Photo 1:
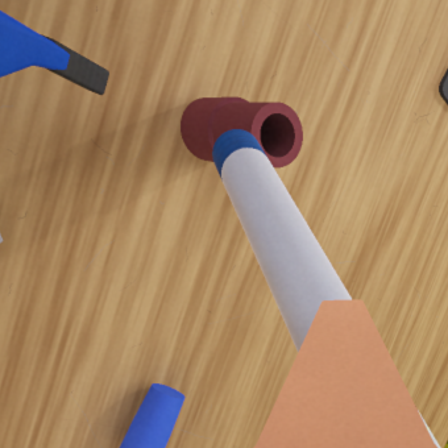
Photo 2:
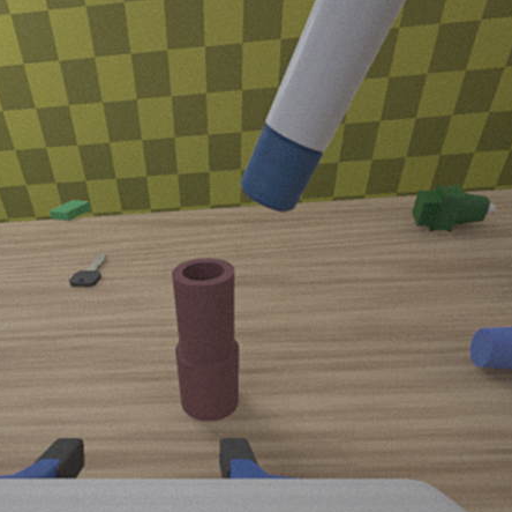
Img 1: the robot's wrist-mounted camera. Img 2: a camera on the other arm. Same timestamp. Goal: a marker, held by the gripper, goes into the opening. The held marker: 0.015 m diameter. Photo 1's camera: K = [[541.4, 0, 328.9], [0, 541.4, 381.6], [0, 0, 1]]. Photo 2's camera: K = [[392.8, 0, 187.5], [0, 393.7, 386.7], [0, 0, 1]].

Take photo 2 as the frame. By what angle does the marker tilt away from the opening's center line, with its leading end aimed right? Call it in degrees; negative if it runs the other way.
-24
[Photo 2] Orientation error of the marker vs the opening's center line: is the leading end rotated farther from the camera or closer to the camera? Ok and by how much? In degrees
farther, 3°
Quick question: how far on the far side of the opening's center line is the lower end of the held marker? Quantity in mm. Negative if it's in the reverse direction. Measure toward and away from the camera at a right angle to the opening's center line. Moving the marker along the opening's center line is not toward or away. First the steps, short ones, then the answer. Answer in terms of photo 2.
Photo 2: leading end at (266, 198), opening at (203, 271)
Photo 1: leading end at (236, 152), opening at (277, 135)
Let g be the gap along the axis, d the offset away from photo 2's camera, and s the offset to the right in photo 2
s ≈ 18.7 mm
In photo 2 it looks 16.5 mm out along the axis: 0.91 g + 0.41 d - 0.03 s = 16.5
In photo 1 it looks -12.7 mm out along the axis: 0.51 g + 0.79 d - 0.35 s = -12.7
Solving: g = 31.4 mm, d = -28.1 mm
=> -28.1
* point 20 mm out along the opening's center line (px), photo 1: (306, 138)
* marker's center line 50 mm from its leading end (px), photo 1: (279, 237)
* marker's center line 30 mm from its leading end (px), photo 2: (335, 50)
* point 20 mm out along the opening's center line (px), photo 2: (200, 213)
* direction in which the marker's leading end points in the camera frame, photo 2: [-0.33, 0.66, 0.68]
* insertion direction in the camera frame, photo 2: [0.07, 0.75, 0.65]
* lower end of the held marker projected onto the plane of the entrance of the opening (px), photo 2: (260, 309)
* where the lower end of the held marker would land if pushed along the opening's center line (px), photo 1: (195, 146)
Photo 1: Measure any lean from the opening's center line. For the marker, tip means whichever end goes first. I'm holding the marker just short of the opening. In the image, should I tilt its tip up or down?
Down
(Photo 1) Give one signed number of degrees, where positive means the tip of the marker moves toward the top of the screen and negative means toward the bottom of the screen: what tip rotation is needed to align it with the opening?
-21
